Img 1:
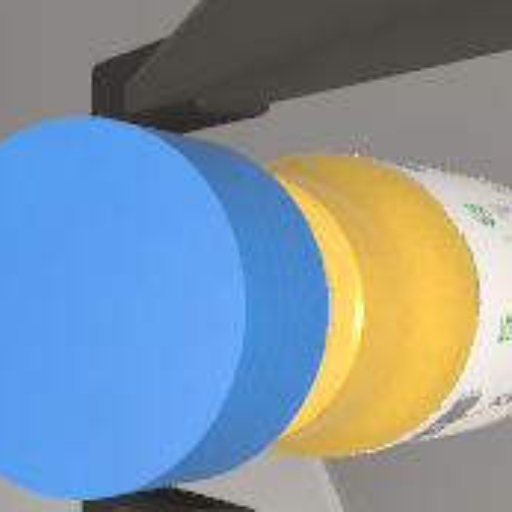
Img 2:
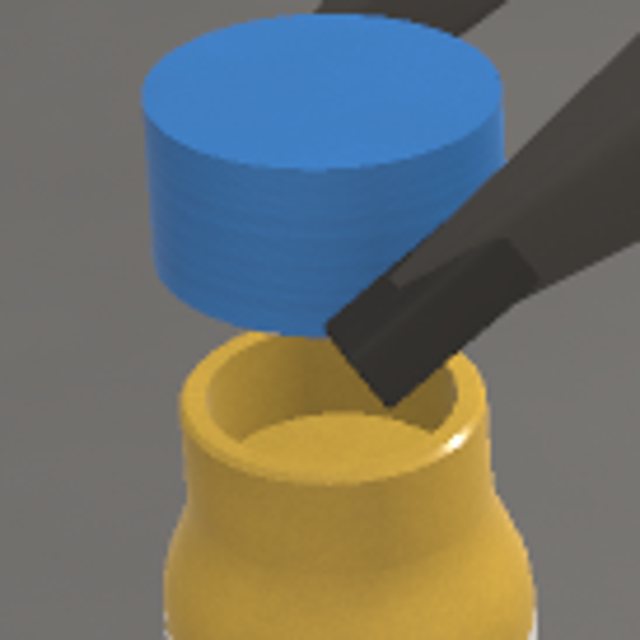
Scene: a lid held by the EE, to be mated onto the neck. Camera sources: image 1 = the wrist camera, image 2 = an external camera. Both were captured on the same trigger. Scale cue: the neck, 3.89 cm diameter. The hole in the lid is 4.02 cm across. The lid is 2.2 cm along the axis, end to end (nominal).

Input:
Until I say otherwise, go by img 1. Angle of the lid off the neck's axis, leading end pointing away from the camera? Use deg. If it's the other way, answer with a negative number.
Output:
2

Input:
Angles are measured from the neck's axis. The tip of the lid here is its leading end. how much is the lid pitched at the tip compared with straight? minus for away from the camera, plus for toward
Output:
-2°

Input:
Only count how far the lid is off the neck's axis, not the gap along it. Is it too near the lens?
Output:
Yes

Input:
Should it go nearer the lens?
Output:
No

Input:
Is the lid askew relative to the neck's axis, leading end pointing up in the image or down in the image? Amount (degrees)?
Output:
1° down

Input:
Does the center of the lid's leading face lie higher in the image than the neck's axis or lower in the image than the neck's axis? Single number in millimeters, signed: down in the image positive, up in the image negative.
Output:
0.1
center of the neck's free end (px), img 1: (225, 308)
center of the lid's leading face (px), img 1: (160, 310)
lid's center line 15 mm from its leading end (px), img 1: (99, 309)
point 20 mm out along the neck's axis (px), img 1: (150, 310)
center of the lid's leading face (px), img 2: (329, 251)
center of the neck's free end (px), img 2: (331, 393)
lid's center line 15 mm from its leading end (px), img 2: (323, 141)
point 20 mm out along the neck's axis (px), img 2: (319, 251)
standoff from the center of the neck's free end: 19.7 mm
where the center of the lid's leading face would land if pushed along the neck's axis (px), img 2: (341, 390)
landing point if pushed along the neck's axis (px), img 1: (234, 308)
